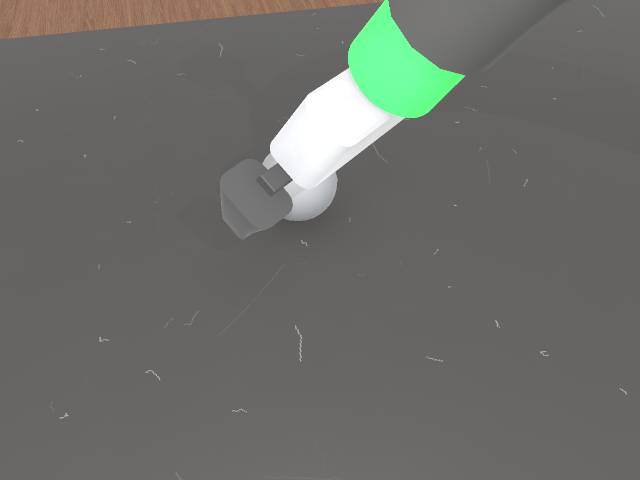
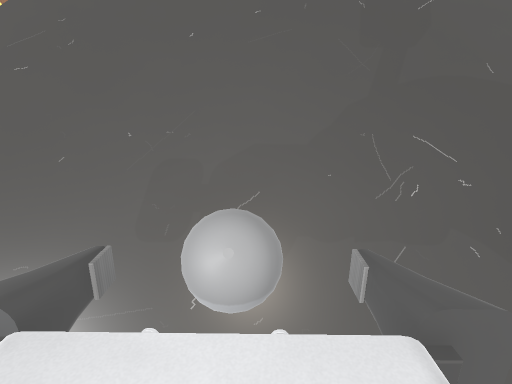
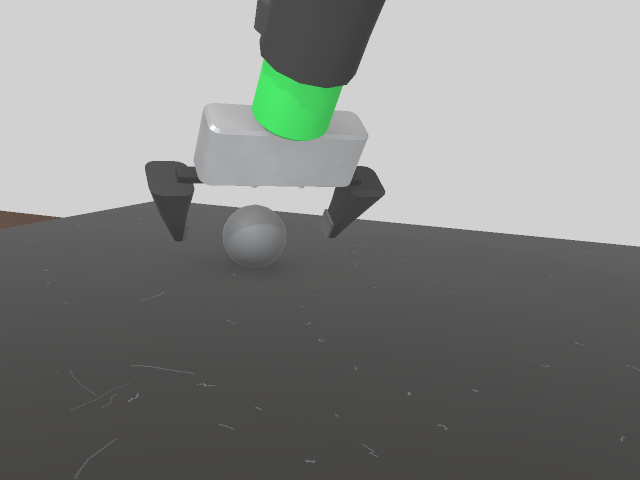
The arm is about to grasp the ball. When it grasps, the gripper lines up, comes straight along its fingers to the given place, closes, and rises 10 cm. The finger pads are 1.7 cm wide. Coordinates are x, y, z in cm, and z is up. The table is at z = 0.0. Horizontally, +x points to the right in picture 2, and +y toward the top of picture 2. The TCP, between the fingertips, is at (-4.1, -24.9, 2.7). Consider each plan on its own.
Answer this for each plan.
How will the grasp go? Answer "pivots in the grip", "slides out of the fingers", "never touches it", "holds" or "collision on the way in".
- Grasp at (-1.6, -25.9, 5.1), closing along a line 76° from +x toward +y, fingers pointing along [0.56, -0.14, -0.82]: never touches it
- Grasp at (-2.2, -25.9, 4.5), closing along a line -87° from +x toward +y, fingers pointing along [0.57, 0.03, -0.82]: slides out of the fingers
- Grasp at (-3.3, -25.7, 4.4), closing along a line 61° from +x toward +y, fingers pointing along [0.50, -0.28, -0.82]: slides out of the fingers
